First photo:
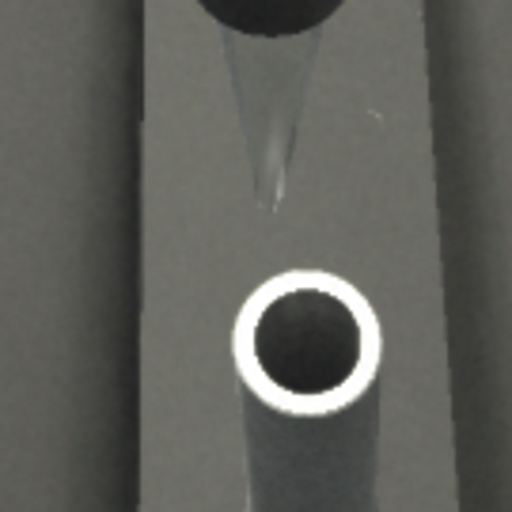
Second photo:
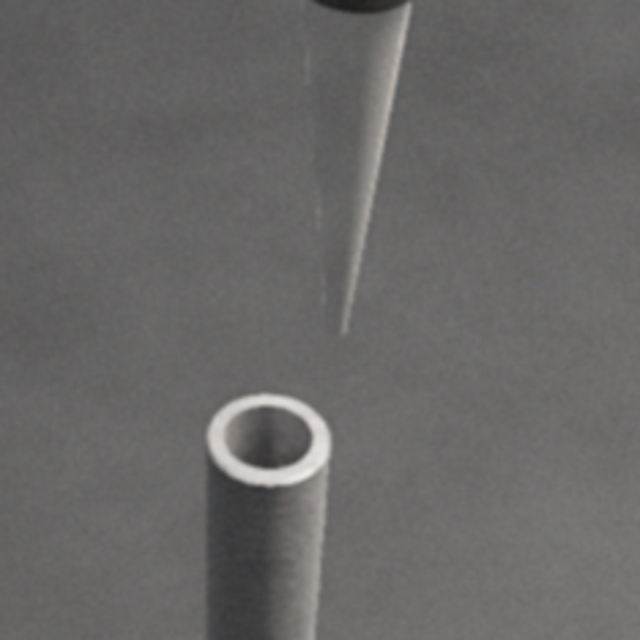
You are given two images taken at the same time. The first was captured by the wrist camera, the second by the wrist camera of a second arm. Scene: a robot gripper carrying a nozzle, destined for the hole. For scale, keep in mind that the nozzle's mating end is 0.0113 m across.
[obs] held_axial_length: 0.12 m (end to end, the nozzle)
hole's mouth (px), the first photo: (307, 341)
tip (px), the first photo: (269, 201)
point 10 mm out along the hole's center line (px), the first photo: (306, 305)
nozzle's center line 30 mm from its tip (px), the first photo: (269, 62)
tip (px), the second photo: (336, 329)
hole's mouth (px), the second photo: (268, 437)
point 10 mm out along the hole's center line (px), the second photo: (270, 380)
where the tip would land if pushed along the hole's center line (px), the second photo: (326, 446)
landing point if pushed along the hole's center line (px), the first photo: (273, 280)
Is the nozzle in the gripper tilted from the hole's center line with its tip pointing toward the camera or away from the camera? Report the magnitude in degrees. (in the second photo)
away, 1 degree
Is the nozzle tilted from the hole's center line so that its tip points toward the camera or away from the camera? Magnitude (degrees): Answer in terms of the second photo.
away, 1 degree
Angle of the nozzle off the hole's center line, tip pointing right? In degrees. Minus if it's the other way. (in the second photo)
1
